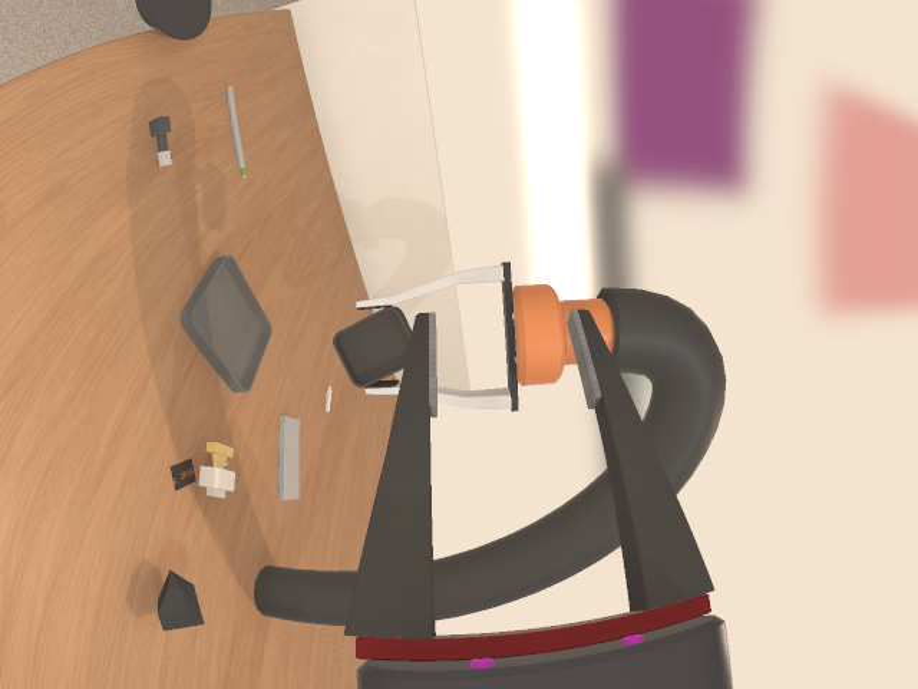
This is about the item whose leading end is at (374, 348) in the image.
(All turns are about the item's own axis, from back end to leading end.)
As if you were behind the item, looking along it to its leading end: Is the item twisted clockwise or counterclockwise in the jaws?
Clockwise

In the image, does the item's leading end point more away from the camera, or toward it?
Toward

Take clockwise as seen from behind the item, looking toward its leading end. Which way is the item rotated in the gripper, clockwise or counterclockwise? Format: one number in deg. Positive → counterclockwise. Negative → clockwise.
-21.2
